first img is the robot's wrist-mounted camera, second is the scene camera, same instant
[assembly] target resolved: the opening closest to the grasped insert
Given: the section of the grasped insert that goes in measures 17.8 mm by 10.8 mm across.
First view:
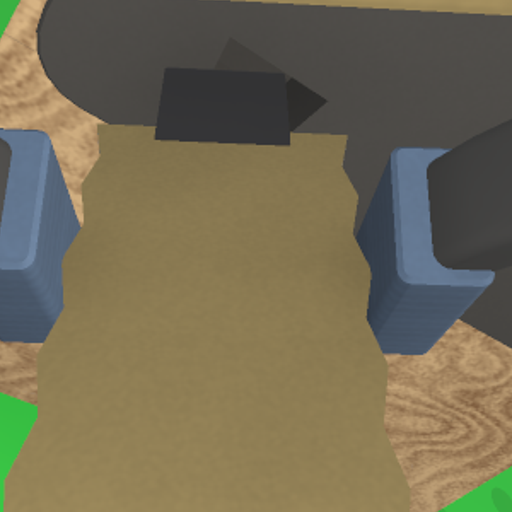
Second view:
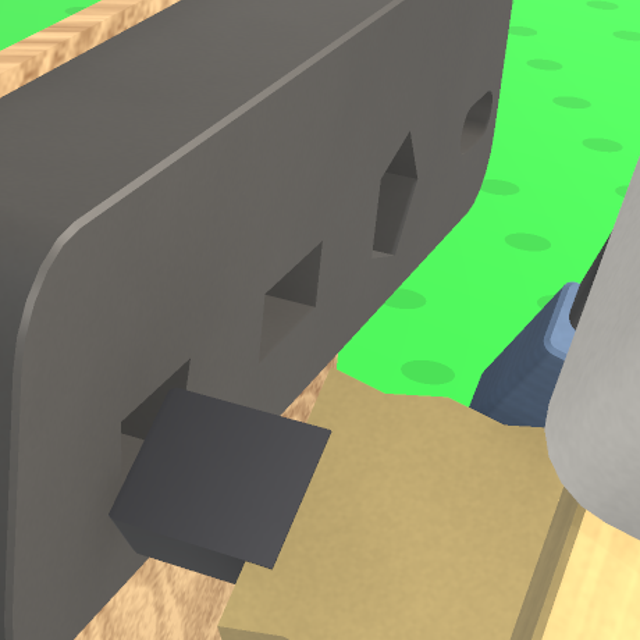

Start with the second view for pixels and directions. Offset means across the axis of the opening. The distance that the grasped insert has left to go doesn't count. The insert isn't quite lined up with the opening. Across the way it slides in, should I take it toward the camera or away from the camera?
away

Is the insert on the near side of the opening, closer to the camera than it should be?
Yes

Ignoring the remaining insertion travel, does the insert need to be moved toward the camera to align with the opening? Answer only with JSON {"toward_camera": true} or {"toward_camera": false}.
{"toward_camera": false}

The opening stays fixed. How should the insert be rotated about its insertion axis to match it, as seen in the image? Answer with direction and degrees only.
clockwise 32.0 degrees

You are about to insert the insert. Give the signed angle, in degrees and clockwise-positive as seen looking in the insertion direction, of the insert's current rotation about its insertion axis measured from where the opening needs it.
-32.0°

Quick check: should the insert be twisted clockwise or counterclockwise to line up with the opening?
clockwise

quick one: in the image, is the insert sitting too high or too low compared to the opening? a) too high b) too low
b

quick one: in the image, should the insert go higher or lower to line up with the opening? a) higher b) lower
a

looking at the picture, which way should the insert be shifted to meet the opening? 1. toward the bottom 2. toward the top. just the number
2
